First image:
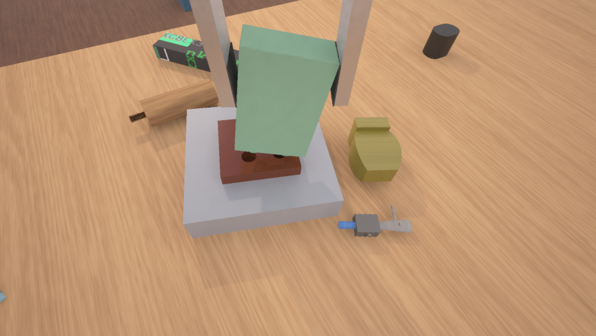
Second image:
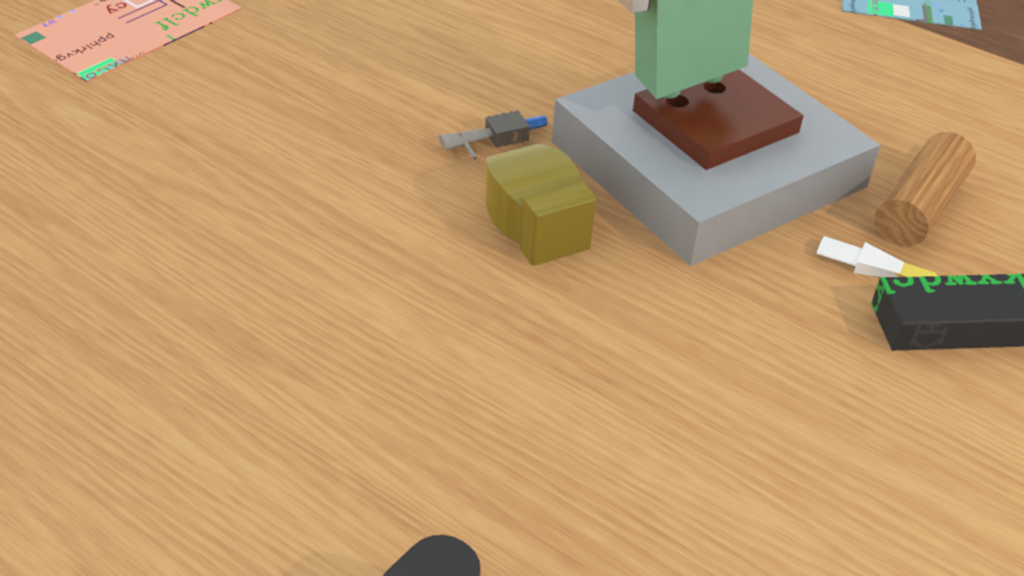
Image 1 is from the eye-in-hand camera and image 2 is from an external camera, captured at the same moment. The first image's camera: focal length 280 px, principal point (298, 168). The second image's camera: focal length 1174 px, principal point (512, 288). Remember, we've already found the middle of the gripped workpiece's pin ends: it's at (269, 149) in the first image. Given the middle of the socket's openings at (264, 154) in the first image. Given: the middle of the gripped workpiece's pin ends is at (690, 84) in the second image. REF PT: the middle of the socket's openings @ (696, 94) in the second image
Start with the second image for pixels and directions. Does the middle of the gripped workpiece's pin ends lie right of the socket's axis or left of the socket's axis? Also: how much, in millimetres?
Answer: left, 2.7 mm
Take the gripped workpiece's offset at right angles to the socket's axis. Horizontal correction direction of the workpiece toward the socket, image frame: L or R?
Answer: R
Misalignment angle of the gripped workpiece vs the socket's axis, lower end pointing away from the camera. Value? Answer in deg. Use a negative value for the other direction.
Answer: 6
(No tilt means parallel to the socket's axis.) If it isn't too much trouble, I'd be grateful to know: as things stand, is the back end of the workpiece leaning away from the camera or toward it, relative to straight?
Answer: Toward
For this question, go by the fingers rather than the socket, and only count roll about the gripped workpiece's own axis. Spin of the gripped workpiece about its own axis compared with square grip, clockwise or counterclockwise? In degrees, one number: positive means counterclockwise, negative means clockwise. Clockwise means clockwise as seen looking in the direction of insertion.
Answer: 0
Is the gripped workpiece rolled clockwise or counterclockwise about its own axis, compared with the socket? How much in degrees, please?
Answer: clockwise, 9°
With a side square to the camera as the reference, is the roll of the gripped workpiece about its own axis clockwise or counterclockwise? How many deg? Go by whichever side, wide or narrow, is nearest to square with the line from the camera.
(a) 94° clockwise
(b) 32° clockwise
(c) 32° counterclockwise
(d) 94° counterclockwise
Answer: c
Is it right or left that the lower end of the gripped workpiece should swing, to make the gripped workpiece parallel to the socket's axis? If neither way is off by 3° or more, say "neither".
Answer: left
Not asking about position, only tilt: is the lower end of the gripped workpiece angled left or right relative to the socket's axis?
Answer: right
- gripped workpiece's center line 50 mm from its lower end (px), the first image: (283, 82)
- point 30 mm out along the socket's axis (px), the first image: (262, 120)
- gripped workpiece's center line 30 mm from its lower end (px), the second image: (693, 20)
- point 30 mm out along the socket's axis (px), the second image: (708, 27)
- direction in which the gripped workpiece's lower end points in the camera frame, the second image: [0.08, 0.67, 0.73]
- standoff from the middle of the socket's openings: 4.9 mm
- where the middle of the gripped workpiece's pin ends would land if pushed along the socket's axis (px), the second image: (689, 95)
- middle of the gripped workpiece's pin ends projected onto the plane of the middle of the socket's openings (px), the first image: (269, 154)
